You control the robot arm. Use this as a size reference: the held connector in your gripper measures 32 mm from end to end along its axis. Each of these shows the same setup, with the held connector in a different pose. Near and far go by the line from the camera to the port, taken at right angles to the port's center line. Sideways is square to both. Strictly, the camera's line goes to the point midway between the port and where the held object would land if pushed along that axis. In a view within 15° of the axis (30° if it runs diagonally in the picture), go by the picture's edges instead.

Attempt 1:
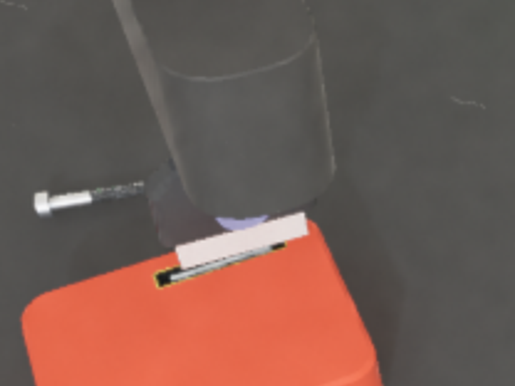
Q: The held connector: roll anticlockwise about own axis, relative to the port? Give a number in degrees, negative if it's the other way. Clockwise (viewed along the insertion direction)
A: 0
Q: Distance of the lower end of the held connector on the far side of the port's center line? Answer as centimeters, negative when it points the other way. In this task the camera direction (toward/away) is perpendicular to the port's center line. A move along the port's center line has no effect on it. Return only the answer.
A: 0.02
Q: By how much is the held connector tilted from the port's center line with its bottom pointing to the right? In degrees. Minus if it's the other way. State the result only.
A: -3
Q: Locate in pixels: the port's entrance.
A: (220, 260)
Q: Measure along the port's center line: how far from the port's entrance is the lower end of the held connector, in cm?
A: 0.24 cm

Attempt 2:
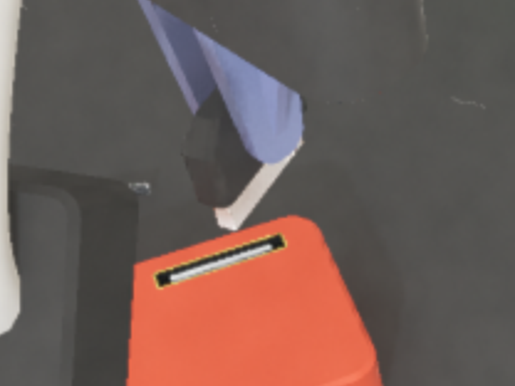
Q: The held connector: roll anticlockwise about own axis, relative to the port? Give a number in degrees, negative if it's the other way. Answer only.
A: 44
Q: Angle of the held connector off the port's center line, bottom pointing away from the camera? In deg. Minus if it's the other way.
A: 1
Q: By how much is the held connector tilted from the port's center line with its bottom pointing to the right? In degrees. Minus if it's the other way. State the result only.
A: 0
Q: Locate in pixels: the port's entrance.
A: (220, 260)
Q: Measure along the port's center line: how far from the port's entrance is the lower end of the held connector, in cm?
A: 2.28 cm

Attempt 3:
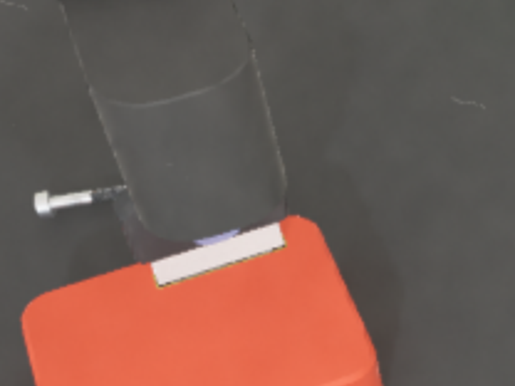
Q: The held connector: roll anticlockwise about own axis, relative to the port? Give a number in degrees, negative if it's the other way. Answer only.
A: 0
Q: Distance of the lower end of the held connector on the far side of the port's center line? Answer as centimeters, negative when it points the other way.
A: 0.00
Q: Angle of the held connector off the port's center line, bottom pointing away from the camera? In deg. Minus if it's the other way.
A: 0
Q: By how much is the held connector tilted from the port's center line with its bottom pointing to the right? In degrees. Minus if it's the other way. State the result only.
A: 0
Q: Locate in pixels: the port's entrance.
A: (220, 260)
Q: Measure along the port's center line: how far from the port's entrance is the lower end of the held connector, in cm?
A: 0.05 cm

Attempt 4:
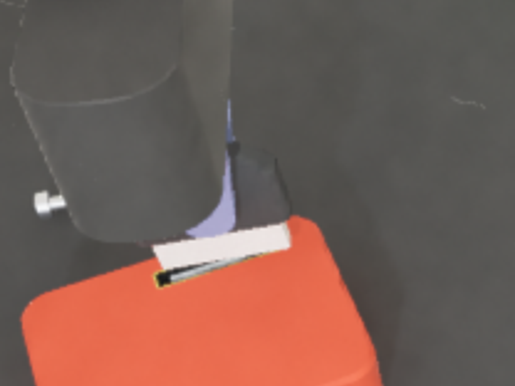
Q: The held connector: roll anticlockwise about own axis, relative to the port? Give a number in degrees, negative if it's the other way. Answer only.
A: -17
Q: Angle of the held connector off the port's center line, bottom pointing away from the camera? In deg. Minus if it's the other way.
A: -4
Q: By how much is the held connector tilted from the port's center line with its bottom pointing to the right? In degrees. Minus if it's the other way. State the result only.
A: 4
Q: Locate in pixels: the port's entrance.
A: (220, 260)
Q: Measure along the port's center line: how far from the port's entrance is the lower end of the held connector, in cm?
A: 0.26 cm

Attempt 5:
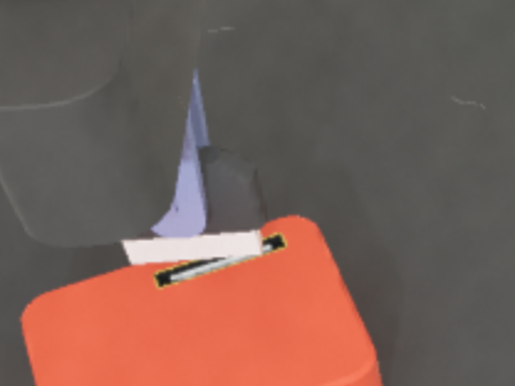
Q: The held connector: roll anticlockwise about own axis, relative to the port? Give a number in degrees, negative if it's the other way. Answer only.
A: -20
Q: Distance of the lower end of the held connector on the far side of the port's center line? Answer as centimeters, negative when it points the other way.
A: -0.02
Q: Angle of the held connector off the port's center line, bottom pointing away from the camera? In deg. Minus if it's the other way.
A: -1
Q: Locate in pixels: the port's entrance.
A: (220, 260)
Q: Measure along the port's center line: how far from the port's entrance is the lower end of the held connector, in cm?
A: 0.50 cm
